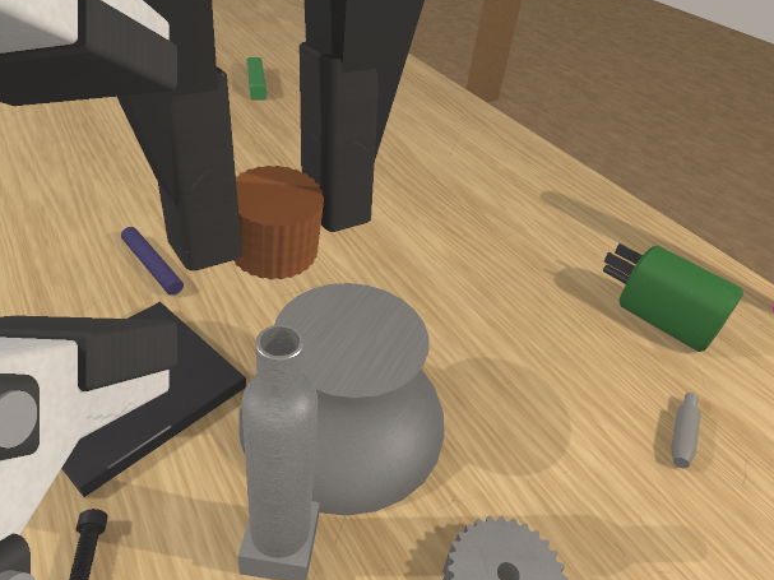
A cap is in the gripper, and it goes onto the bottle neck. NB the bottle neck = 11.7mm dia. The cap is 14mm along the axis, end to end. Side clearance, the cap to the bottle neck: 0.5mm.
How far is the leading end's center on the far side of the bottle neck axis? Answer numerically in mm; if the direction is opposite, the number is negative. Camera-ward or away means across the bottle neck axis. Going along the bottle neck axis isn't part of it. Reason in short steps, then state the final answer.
Leading end at (273, 247), bottle neck at (280, 341)
Gap along the axis ≈ 29.2 mm
Pushed straight on, it lands at (274, 343)
Its miss has a component of 2.1 px nearer to the camera
Scale that way ≈ 3.03 px/mm
Offset = 2.1 / 3.03 = 0.7 mm
Answer: -0.7
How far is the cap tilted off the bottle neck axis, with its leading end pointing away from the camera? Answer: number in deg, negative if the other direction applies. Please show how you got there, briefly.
If it were straight, the cap would be seen about 52° from end-on
It's seen about 46° from end-on
Its upper end leans 52 - 46 = 6° nearer to the camera, so its leading end points further from the camera
Answer: 6
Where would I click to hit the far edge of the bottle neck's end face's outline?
(279, 324)
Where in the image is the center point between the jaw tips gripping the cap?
(274, 230)
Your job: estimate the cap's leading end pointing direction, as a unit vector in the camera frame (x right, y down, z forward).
[-0.15, 0.70, 0.70]
